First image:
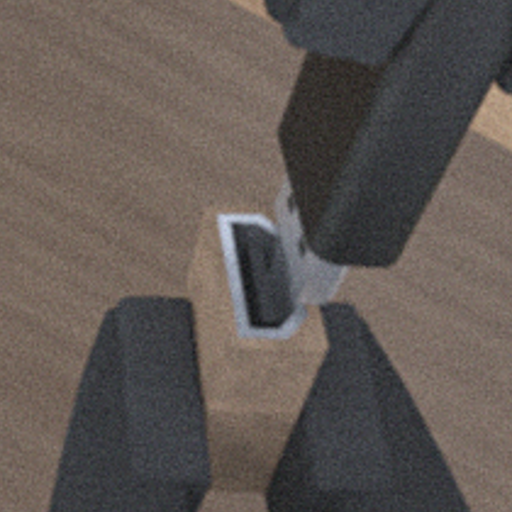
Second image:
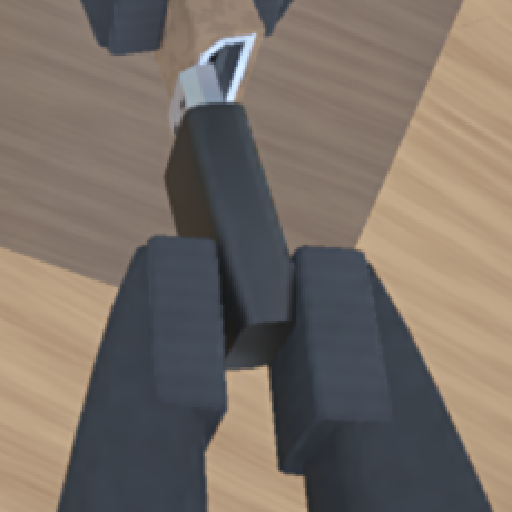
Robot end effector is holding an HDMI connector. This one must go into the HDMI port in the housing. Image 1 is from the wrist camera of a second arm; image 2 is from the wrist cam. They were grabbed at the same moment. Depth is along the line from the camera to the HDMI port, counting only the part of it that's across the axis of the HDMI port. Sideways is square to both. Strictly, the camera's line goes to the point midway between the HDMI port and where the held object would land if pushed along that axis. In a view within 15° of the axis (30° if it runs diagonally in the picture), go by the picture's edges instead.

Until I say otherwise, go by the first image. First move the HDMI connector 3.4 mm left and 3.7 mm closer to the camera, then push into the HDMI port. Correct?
No. Tilt the HDMI connector's back end 3 degrees left and 3 degrees closer to the camera, pivoting on its tip. Then make that move, and slide it straight in.
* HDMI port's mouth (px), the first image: (262, 273)
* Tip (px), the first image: (306, 255)
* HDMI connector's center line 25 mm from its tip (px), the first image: (390, 65)
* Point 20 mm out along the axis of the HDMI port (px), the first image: (308, 134)
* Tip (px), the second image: (187, 92)
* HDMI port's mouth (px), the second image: (218, 75)
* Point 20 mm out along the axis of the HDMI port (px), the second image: (263, 185)
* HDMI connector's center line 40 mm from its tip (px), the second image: (255, 341)
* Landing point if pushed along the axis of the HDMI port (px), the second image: (186, 88)
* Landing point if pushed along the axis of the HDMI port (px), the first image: (304, 260)
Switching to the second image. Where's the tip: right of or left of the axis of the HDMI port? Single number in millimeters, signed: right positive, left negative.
-5.0
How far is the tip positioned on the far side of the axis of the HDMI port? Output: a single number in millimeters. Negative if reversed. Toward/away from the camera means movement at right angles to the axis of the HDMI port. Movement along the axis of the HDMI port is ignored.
0.1
